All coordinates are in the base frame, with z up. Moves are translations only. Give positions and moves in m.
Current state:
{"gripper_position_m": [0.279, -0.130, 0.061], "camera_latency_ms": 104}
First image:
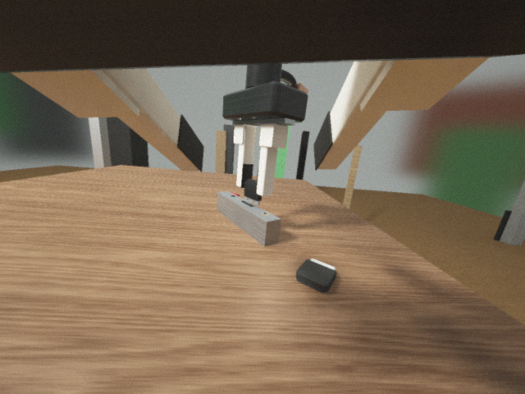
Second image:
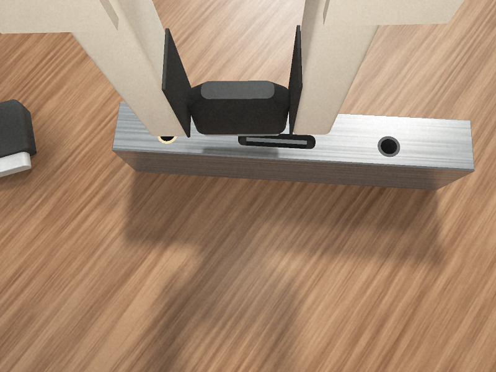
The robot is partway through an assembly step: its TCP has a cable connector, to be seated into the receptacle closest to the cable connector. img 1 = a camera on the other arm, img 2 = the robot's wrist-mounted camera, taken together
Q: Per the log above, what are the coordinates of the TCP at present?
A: [0.279, -0.130, 0.061]
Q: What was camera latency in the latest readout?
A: 104 ms
